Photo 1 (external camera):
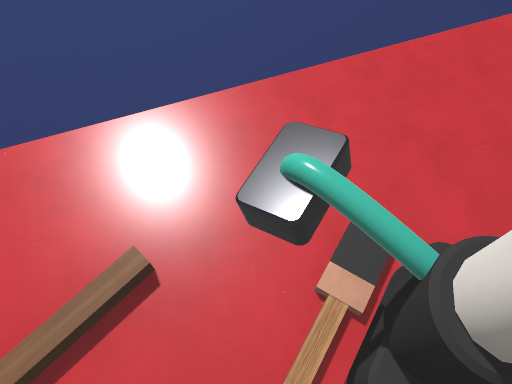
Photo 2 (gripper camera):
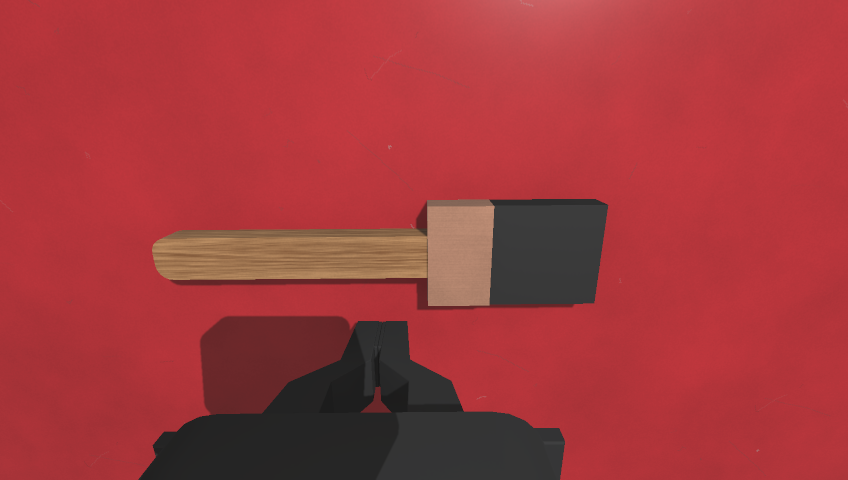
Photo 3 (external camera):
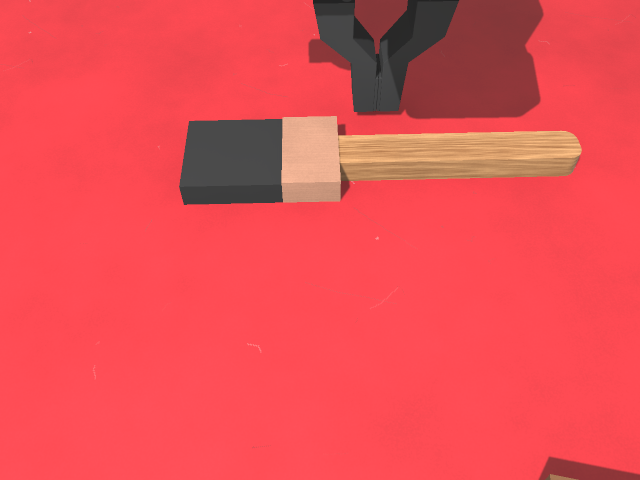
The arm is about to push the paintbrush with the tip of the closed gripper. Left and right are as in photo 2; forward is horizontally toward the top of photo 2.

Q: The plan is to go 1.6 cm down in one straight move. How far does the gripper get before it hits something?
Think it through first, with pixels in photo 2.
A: Path of the gripper's tip: (383, 339) to (386, 322)
Height above the table: 0.6 cm to -1.0 cm
After 0.7 cm, a finger hits the table at (386, 314).
Answer: About 0.7 cm
